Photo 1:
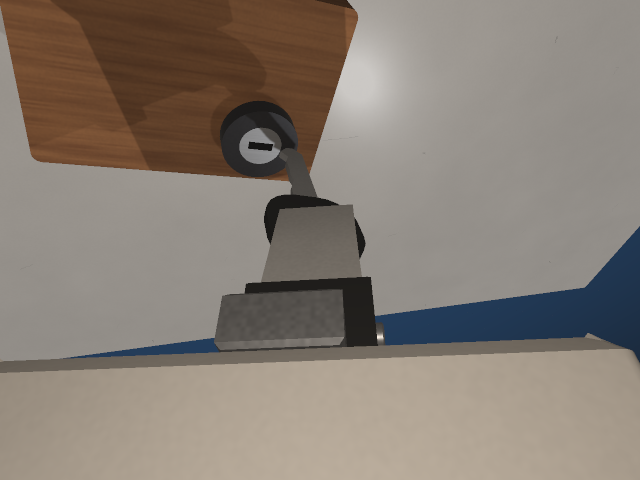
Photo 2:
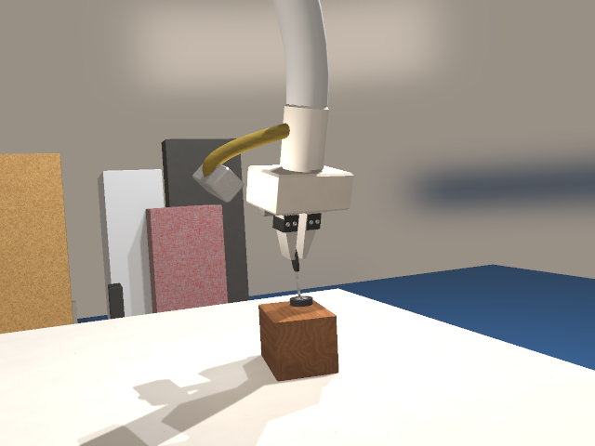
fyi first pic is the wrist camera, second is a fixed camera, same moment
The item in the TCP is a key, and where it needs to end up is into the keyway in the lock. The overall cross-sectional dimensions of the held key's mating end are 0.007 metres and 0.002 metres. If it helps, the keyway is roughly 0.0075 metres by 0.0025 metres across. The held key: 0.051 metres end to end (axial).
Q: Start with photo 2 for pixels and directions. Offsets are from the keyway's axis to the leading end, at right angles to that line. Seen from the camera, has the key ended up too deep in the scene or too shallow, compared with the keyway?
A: Too deep
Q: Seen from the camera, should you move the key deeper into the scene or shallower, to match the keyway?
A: Shallower
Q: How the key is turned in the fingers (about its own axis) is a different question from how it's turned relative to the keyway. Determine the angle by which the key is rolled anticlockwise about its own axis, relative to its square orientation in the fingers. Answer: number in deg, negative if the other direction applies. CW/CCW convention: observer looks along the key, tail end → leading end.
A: -23.3
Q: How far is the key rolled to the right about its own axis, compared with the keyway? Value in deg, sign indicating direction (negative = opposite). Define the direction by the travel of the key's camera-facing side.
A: -2.2
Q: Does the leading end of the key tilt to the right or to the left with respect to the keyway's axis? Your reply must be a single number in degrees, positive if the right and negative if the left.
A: 3.8
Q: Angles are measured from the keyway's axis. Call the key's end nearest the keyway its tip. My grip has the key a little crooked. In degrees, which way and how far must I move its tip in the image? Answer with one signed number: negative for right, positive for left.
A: 3.8°
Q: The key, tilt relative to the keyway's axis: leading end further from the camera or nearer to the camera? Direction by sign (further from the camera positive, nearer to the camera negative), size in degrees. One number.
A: 3.5
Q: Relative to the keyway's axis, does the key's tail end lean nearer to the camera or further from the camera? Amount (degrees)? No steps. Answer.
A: Nearer, 3.5 degrees
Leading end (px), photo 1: (288, 151)
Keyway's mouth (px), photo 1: (260, 146)
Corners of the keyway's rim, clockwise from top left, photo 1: (249, 141), (273, 144), (271, 151), (247, 148)
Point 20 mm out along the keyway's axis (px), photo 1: (270, 186)
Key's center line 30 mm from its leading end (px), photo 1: (307, 207)
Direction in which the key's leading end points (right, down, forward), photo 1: [-0.21, -0.65, 0.73]
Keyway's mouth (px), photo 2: (301, 298)
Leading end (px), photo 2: (299, 296)
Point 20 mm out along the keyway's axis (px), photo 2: (300, 278)
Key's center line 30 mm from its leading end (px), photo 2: (296, 268)
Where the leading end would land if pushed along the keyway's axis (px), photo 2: (299, 296)
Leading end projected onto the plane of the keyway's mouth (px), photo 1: (288, 150)
